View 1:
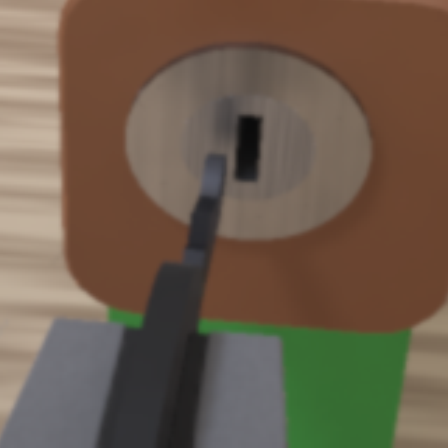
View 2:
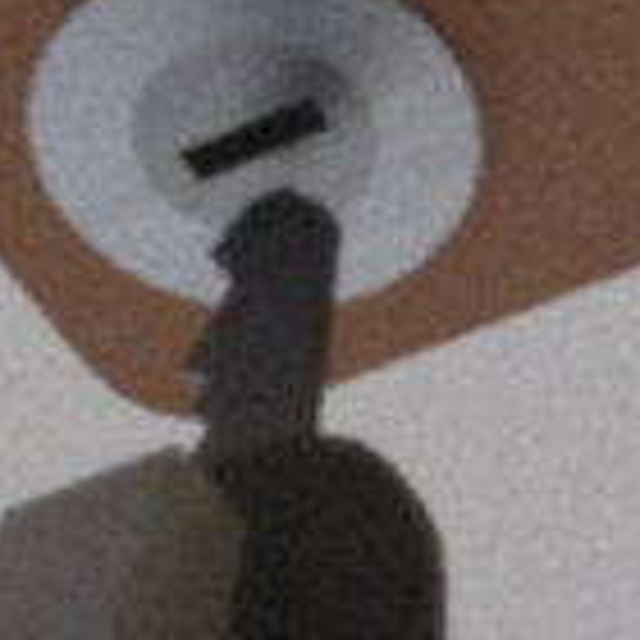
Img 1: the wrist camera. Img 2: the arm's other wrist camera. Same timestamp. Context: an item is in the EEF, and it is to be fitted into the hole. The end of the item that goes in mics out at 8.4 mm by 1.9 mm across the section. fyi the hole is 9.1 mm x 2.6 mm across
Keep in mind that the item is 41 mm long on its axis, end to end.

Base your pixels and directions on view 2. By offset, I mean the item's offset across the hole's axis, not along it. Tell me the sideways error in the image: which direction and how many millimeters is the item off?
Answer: Right, 2 mm
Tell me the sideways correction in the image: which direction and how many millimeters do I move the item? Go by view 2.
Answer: Left, 2 mm
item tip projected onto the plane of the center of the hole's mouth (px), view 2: [281, 173]
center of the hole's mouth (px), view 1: [248, 148]
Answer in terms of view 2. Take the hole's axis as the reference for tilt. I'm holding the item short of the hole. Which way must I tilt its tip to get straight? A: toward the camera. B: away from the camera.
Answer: B
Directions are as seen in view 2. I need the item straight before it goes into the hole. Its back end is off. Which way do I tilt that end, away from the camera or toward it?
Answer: Toward the camera.
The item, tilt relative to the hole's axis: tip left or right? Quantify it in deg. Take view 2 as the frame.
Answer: 1° left
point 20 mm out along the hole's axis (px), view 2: [192, 428]
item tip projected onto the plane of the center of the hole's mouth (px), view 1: [220, 147]
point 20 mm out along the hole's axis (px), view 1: [224, 314]
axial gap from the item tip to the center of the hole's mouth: 2 mm
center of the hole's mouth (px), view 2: [254, 139]
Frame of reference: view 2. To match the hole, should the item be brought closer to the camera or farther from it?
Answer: Closer
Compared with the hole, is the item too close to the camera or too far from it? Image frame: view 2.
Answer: Too far
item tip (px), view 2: [276, 202]
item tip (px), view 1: [218, 163]
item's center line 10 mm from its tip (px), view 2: [253, 345]
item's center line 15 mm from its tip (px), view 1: [190, 285]
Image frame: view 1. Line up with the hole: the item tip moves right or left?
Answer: right
